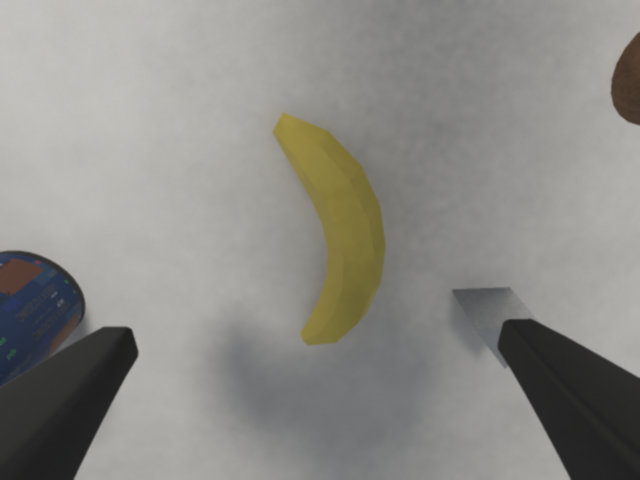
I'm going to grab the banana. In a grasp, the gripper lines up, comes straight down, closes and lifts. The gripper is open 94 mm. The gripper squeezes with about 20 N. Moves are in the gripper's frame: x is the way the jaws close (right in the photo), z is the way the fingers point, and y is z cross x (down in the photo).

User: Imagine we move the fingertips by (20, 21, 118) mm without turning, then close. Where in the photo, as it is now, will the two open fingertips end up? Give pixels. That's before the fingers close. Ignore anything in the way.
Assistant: (268, 226) and (434, 223)

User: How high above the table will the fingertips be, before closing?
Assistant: 9 mm

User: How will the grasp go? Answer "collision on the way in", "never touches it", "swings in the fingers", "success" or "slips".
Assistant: success
